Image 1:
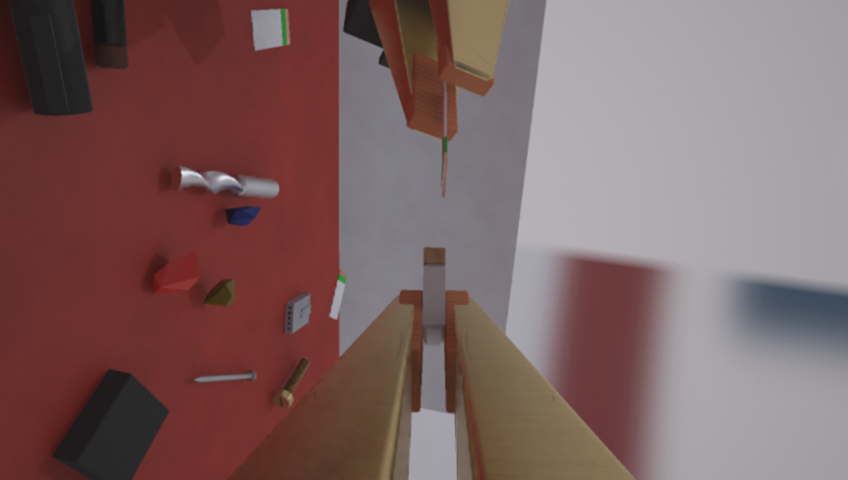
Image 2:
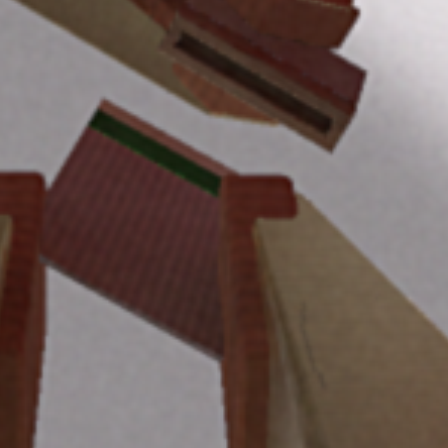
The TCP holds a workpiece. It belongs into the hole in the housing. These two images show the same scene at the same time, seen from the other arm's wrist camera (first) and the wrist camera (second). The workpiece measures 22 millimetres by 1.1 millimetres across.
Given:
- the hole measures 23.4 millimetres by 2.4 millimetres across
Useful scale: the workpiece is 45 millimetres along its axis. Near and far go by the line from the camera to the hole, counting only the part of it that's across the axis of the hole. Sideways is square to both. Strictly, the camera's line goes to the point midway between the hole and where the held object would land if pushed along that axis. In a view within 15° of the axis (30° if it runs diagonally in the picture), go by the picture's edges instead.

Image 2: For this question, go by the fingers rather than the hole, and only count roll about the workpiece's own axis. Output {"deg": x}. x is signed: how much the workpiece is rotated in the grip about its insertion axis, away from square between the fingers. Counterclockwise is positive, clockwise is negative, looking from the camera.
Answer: {"deg": -27}
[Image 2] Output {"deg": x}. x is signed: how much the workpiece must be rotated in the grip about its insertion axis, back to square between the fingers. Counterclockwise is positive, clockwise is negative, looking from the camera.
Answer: {"deg": 27}
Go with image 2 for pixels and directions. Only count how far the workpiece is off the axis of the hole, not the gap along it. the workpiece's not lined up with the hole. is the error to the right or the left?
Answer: to the left
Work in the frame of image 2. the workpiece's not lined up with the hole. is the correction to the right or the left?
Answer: to the right
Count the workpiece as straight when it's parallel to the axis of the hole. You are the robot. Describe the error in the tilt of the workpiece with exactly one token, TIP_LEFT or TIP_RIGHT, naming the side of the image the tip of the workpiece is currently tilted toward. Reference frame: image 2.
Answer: TIP_LEFT
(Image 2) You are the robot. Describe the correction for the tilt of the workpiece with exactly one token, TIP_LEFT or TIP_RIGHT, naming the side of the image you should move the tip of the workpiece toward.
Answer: TIP_RIGHT
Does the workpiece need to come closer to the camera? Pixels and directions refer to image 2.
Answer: Yes.
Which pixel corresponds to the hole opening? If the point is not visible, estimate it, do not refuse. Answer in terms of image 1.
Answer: (434,261)
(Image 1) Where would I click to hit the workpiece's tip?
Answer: (444,181)
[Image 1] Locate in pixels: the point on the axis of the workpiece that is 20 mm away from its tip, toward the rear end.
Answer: (444,131)
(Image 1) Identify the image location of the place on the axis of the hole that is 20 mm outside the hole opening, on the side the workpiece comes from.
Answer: (434,204)
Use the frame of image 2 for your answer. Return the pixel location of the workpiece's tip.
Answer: (181,146)
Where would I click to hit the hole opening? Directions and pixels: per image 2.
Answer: (253,83)
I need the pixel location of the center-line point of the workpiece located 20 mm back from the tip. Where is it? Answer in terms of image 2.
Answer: (157,206)
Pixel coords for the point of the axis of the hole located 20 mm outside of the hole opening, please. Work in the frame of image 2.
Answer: (231,126)
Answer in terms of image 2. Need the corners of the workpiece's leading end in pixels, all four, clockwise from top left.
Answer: (103,97), (265,187), (261,194), (98,105)
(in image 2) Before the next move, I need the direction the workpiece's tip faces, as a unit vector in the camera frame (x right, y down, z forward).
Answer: [0.19, -0.23, 0.95]
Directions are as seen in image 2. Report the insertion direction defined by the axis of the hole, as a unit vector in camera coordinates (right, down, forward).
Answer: [0.24, -0.21, 0.95]
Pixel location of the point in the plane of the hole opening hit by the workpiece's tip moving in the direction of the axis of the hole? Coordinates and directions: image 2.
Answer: (217,86)
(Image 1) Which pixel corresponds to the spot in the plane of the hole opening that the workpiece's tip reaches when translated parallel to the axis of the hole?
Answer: (444,257)
